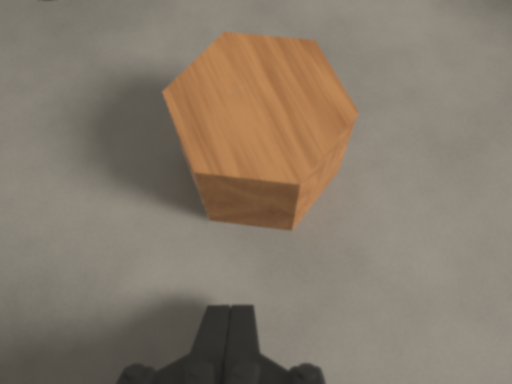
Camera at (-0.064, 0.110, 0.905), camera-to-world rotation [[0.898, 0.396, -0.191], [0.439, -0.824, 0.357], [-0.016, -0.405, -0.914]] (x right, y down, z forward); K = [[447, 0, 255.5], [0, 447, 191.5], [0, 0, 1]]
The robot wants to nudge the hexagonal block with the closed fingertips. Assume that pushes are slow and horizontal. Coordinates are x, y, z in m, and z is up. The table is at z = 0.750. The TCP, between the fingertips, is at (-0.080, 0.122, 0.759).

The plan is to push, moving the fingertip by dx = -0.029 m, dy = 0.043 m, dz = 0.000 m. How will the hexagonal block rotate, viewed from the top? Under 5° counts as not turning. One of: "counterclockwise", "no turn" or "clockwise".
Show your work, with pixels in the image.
The push goes from (231, 328) to (213, 180).
In the image, it goes mostly up.
The center of mass is at (259, 135). Projected to the push's height, it's at (259, 150).
The push's line passes left of the center of mass.
Pushing up, left of the center of mass, turns it clockwise.
Answer: clockwise

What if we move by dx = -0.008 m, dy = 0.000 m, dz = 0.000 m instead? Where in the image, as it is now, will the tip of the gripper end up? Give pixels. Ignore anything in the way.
(209, 316)

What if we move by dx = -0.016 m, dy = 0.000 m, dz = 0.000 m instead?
(188, 306)

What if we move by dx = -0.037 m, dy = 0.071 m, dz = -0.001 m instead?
(230, 114)

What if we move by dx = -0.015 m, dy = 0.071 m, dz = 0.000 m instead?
(283, 135)
